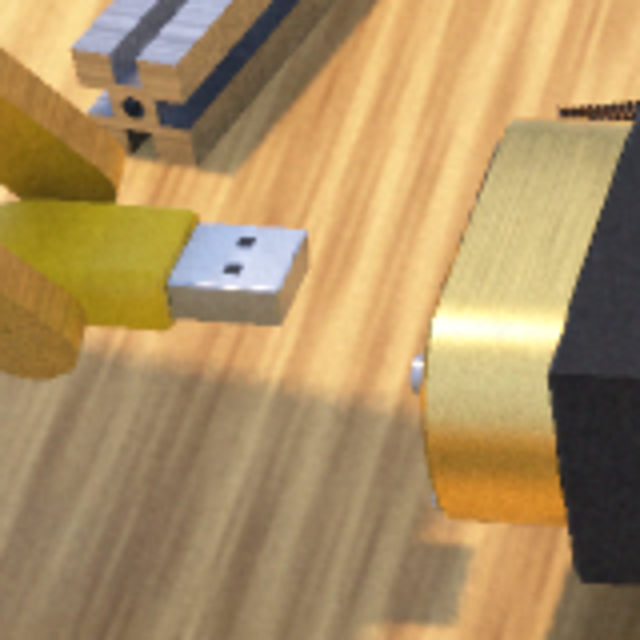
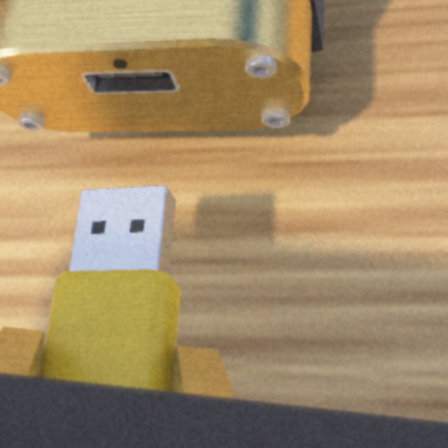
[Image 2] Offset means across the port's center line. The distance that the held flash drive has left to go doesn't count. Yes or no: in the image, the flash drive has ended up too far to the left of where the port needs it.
No
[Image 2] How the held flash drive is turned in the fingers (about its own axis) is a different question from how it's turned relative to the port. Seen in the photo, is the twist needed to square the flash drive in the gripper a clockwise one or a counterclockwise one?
It's a clockwise twist.
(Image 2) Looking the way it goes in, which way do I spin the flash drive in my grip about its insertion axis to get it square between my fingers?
Clockwise
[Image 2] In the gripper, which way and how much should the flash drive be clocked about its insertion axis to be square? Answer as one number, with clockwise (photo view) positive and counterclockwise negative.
22°
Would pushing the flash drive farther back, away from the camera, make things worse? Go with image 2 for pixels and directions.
No
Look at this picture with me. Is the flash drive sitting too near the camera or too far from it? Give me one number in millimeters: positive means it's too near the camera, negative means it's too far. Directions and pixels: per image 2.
+3.2 mm
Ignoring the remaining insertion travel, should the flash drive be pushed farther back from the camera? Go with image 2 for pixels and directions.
Yes.
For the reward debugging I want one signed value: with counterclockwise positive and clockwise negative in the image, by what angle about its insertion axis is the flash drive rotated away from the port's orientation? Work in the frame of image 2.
5°
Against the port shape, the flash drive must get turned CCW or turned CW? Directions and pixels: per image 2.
CW
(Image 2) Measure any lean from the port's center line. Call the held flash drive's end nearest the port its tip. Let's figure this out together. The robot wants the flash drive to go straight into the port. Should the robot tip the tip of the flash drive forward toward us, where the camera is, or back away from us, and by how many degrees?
Forward toward us, 3 degrees.
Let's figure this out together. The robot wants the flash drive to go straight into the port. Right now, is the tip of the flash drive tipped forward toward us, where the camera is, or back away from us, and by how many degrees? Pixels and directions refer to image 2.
Back away from us, 3 degrees.
